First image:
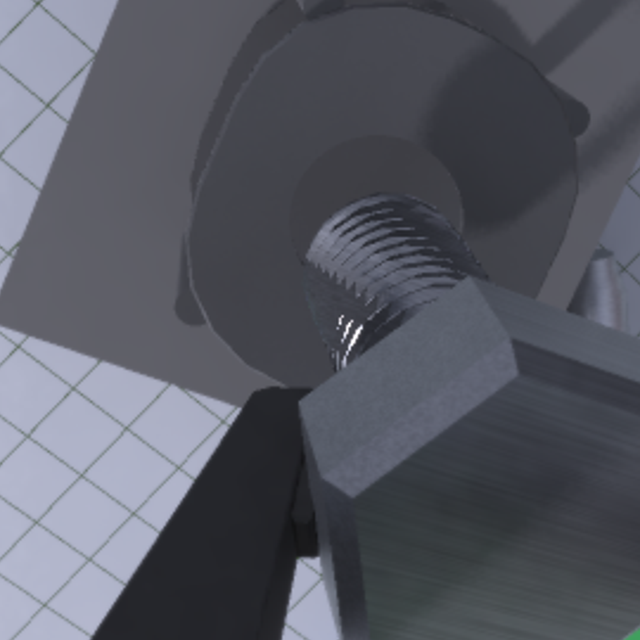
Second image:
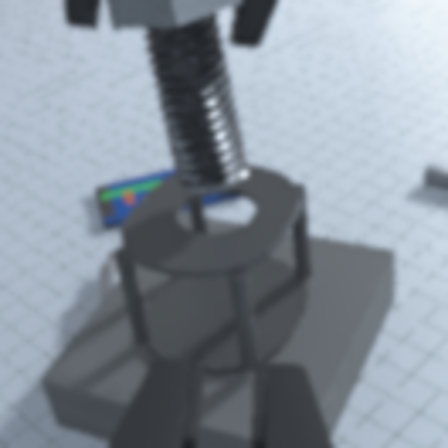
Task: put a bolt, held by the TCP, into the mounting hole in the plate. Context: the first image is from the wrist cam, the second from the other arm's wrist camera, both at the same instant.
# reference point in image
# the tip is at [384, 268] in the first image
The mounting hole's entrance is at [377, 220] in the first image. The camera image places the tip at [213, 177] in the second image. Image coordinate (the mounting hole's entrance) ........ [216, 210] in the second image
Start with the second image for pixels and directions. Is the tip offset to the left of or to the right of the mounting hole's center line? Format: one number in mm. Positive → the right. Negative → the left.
0
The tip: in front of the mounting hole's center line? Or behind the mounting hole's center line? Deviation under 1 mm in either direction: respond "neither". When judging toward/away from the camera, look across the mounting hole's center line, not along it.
Behind
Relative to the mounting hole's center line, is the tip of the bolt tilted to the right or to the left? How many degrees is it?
Right, 4 degrees
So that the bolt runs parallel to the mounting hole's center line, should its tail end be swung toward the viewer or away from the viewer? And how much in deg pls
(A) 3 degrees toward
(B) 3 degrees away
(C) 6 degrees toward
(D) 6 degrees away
C
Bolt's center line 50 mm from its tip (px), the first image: [489, 469]
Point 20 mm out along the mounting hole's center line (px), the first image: [396, 263]
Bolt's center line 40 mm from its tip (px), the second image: [182, 36]
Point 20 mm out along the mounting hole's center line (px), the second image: [207, 145]
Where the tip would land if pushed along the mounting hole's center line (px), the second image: [216, 201]
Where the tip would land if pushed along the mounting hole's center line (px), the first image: [377, 251]
